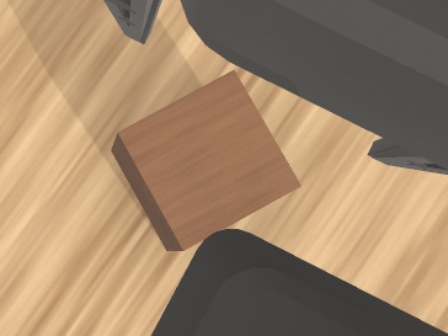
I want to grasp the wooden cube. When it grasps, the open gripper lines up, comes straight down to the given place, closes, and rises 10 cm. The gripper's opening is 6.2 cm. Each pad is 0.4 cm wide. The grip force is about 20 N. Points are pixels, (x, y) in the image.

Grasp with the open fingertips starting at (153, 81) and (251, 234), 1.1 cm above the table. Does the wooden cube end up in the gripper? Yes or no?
Yes
